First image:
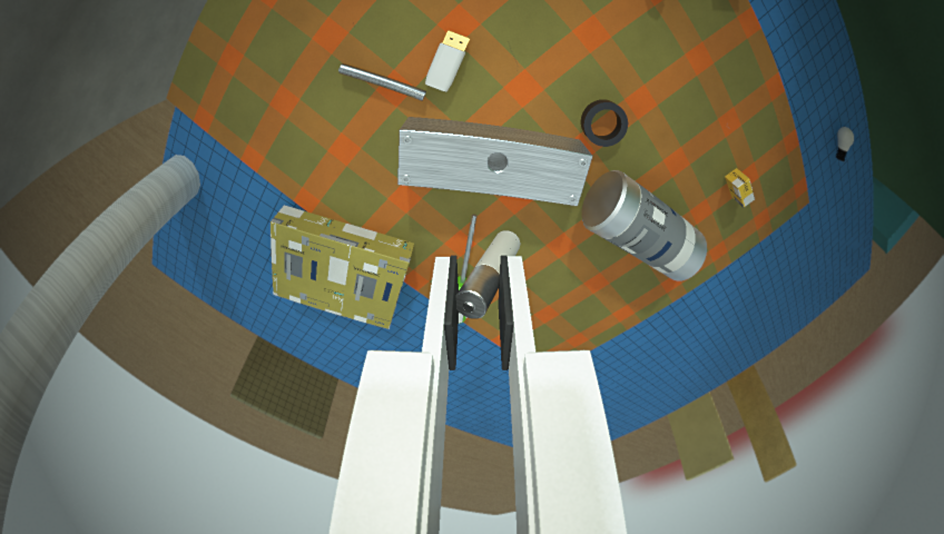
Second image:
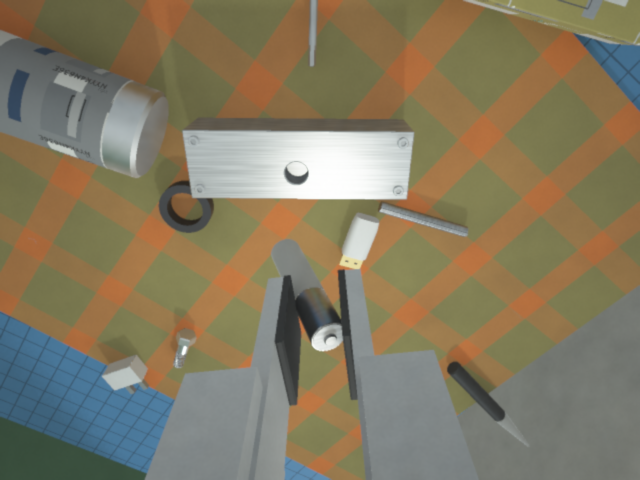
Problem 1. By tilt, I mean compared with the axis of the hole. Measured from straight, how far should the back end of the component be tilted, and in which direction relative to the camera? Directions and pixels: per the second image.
2°, toward the camera
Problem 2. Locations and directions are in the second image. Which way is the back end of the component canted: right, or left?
It's canted right.
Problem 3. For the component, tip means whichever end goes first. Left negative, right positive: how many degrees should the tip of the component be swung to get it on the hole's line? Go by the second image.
21°
